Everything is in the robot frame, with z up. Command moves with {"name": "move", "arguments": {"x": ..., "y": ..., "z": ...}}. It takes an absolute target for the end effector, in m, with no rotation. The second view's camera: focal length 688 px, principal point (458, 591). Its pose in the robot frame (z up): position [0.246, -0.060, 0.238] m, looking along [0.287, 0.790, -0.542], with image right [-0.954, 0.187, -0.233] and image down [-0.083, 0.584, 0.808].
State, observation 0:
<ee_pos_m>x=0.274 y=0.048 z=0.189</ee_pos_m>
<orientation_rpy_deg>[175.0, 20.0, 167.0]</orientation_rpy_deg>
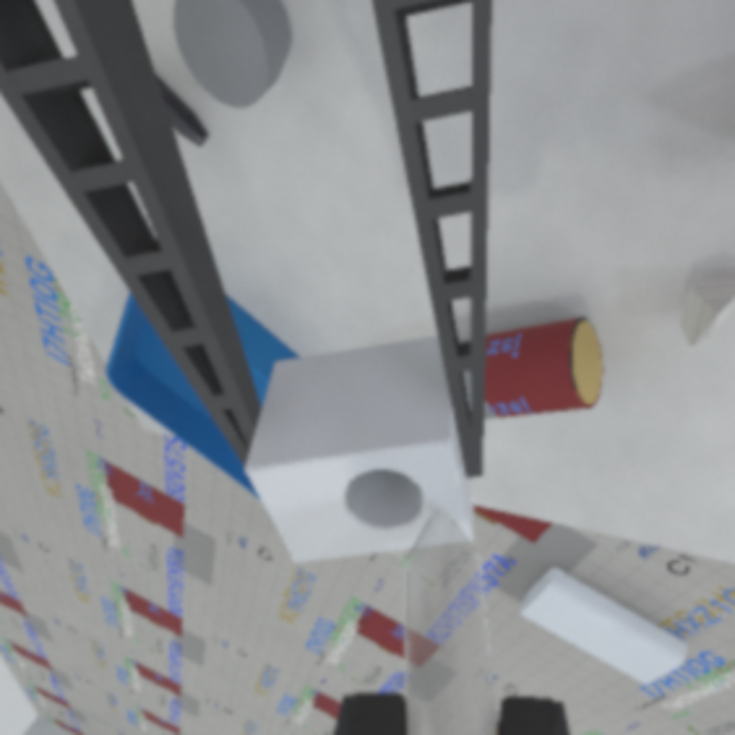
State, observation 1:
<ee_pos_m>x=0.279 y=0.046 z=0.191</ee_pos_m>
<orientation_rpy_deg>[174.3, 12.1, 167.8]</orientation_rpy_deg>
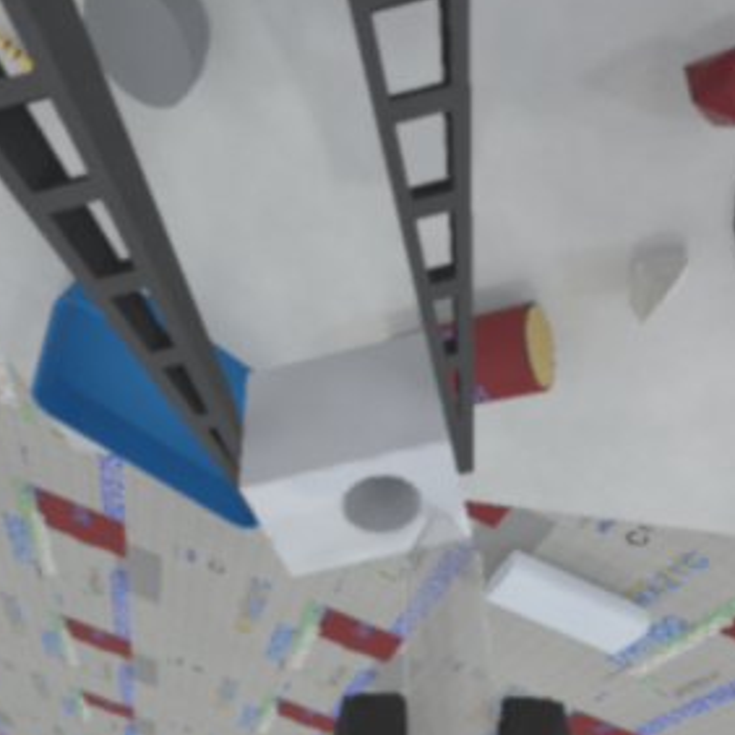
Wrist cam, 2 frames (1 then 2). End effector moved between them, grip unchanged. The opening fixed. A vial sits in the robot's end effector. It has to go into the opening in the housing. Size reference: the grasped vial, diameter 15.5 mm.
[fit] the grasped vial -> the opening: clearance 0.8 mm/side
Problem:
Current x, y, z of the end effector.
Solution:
x=0.279 y=0.046 z=0.191

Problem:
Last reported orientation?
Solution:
[174.3, 12.1, 167.8]

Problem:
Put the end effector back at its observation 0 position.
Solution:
{"name": "move", "arguments": {"x": 0.274, "y": 0.048, "z": 0.189}}
